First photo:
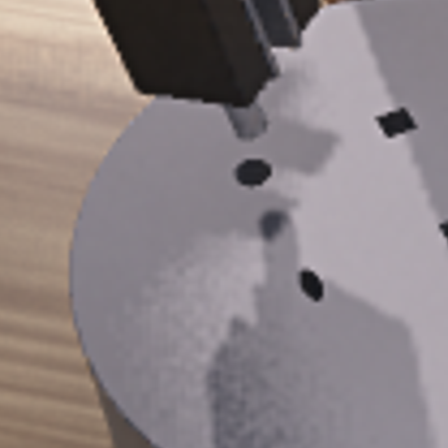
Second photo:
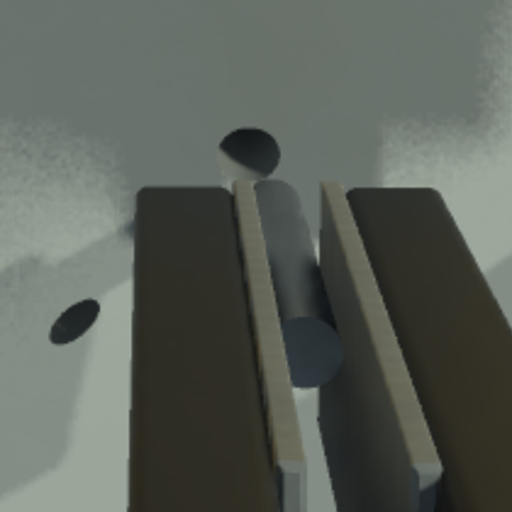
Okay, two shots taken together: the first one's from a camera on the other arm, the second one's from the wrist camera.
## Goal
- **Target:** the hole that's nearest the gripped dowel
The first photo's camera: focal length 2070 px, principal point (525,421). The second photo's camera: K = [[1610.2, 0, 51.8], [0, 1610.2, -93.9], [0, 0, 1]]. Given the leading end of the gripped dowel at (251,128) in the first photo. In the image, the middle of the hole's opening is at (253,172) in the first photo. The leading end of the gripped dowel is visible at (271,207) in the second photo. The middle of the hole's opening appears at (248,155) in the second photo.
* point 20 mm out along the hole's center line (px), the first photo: (232,68)
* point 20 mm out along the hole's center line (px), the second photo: (264,298)
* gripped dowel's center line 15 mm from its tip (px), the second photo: (287,278)
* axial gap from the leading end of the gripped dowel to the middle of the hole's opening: 8 mm
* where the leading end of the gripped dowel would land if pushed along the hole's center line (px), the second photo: (264,158)
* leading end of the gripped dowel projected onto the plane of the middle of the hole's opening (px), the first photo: (259,166)
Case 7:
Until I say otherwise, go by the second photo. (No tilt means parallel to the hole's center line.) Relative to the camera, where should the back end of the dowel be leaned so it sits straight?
Away from the camera
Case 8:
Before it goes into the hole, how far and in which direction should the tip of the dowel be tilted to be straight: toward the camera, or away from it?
13° toward the camera
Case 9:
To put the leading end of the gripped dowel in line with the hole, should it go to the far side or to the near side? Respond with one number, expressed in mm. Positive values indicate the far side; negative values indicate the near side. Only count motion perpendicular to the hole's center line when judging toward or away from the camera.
0
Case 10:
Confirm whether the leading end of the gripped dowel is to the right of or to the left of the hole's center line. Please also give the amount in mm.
1 mm right
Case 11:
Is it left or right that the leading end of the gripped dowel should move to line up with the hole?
left
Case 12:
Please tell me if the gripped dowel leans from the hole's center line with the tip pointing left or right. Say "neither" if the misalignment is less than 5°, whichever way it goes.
neither
